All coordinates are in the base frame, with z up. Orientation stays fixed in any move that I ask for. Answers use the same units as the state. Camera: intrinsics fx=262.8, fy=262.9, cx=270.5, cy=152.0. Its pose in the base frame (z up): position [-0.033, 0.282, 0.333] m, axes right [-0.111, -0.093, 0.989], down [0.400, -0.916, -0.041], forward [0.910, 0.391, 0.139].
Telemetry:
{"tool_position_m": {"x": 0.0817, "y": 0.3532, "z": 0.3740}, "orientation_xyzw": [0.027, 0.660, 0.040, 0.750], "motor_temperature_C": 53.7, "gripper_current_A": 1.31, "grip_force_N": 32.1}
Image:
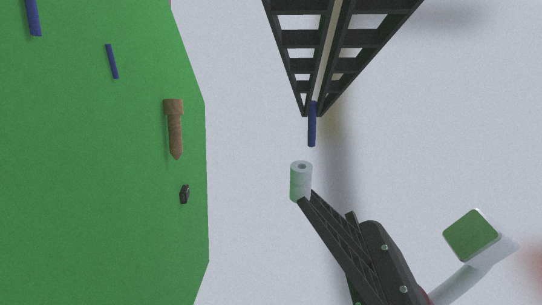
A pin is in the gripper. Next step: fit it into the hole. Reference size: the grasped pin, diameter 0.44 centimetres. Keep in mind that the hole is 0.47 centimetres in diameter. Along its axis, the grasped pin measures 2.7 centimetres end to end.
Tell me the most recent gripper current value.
1.31 A
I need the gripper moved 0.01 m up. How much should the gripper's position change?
{"x": 0.0000, "y": 0.0000, "z": 0.0100}
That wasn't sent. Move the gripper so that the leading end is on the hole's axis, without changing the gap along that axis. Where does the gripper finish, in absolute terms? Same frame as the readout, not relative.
{"x": 0.0780, "y": 0.3477, "z": 0.3671}
